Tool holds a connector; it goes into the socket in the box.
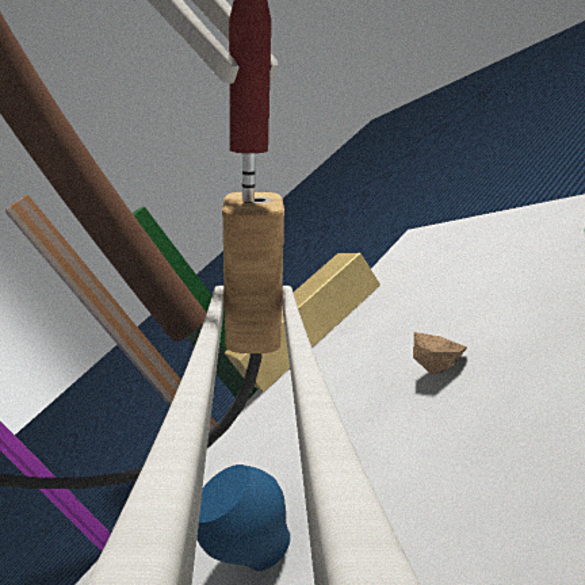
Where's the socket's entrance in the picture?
[258, 200]
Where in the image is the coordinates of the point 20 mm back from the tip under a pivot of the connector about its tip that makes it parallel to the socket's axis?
[248, 126]
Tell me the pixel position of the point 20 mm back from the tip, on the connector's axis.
[249, 126]
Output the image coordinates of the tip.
[248, 202]
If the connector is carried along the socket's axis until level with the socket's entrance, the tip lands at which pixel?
[248, 202]
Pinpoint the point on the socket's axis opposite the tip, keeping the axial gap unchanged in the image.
[258, 199]
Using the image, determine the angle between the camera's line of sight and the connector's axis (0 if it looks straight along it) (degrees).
75°
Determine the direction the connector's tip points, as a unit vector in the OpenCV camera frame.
[-0.01, 0.91, 0.42]
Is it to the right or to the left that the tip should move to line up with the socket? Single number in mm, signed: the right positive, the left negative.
3
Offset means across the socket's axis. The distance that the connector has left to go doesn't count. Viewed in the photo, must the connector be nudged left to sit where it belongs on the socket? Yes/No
No
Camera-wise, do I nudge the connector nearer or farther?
farther
